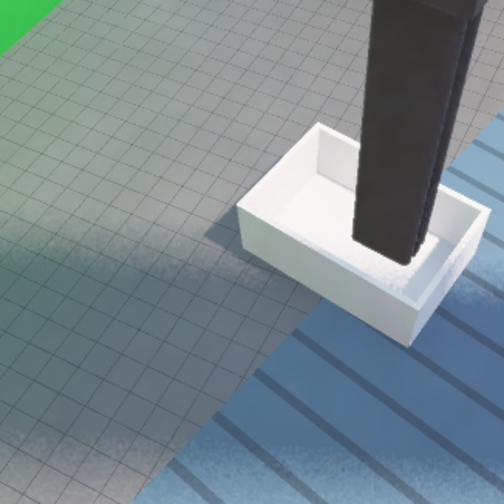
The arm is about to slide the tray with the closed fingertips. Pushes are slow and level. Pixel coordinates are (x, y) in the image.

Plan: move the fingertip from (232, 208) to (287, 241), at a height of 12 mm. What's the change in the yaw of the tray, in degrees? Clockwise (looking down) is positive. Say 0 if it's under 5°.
-11
